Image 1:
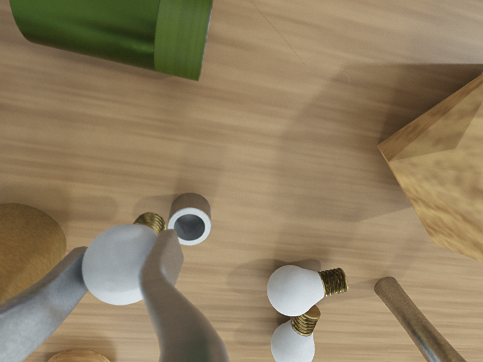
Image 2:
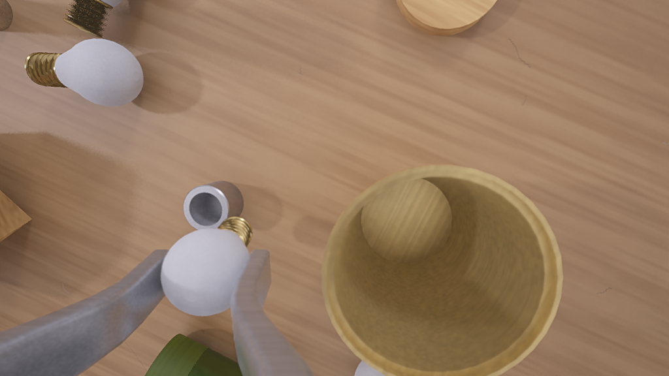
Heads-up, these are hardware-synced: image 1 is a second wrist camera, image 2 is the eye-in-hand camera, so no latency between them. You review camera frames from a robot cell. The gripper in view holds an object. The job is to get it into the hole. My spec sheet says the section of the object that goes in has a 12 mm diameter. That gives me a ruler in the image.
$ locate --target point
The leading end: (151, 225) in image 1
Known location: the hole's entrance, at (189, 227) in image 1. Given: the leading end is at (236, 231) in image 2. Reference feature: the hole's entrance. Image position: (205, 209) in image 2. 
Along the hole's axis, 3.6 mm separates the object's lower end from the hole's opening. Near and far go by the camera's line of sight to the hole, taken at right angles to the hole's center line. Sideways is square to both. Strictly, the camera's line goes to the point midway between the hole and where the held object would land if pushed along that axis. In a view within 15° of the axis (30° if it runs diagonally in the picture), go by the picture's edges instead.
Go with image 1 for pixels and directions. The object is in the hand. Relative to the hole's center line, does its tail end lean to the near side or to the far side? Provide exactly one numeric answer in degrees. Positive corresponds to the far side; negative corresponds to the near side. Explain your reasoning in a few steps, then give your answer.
Leading end at (151, 225)
30 mm back along its center line: (120, 270)
If it were straight, that would be at (135, 280)
The difference has a component of 7.2 px to the near side
At about 2.81 px/mm, that's 7.2 / 2.81 = 2.6 mm
Its tail end leans asin(2.6 / 30) = 5° that way, so its leading end points to the far side
Answer: -5

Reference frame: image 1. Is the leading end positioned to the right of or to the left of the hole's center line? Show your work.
Leading end at (151, 225), hole at (189, 227)
Gap along the axis ≈ 3.6 mm
Pushed straight in, it lands at (152, 220)
Its miss has a component of 37.4 px left
Scale that way ≈ 2.58 px/mm
Offset = 37.4 / 2.58 = 14.5 mm
Answer: Left

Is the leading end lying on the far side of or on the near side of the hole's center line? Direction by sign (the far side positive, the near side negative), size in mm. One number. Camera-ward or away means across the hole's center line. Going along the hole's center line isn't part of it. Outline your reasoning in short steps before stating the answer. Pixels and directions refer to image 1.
Image 1: leading end at (151, 225), hole at (189, 227)
Image 2: leading end at (236, 231), hole at (205, 209)
Let g be the gap along the axis, d the offset away from image 1's camera, and s the offset to the right in image 1
s ≈ -14.5 mm
In image 1 it looks -0.1 mm out along the axis: 0.52 g + 0.85 d + 0.1 s = -0.1
In image 2 it looks -6.0 mm out along the axis: 0.49 g - 0.65 d + 0.58 s = -6.0
Solving: g = 3.9 mm, d = -0.8 mm
Answer: -0.8
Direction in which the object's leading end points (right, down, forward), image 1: [0.00, -0.28, 0.96]
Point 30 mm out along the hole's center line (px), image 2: (151, 232)
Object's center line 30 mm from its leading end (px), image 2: (202, 278)
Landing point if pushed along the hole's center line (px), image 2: (240, 229)

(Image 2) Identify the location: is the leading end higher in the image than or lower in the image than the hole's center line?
Lower

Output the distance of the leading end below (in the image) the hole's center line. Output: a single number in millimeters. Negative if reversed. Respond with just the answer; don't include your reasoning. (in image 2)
+12.2
